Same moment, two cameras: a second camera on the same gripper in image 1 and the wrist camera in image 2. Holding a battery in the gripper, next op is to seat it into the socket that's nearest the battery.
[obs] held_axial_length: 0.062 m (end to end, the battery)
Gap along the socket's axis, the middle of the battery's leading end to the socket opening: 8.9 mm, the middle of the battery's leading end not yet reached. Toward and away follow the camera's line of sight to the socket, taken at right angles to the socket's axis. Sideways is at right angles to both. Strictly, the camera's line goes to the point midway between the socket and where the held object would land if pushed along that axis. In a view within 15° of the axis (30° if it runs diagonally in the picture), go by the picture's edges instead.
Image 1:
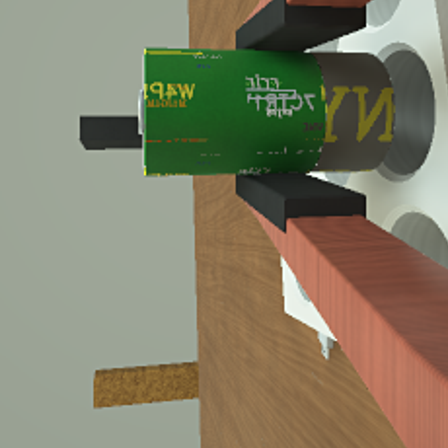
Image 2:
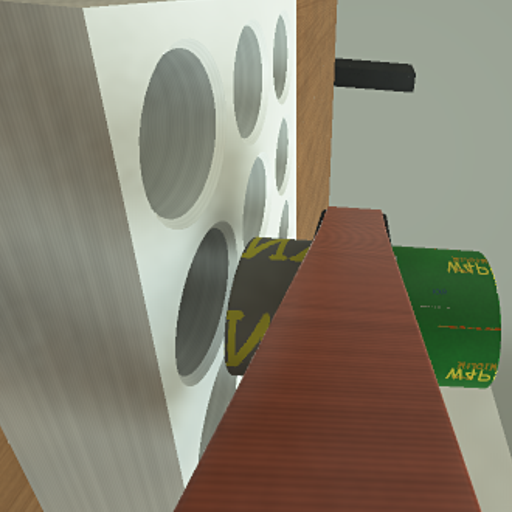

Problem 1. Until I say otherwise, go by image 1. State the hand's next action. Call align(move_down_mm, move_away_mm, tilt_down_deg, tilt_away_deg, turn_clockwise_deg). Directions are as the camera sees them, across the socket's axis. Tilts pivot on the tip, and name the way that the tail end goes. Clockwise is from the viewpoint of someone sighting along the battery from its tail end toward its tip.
align(0.0, 0.9, 0, 0, 0)
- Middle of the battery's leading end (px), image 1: (364, 112)
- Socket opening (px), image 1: (392, 112)
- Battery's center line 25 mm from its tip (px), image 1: (278, 112)
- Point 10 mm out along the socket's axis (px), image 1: (359, 112)
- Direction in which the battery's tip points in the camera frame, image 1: [0.99, 0.00, 0.16]
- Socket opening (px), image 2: (212, 297)
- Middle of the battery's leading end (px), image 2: (246, 301)
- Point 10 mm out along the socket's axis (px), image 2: (251, 300)
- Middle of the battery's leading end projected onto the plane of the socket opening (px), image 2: (211, 299)
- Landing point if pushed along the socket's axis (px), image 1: (394, 112)
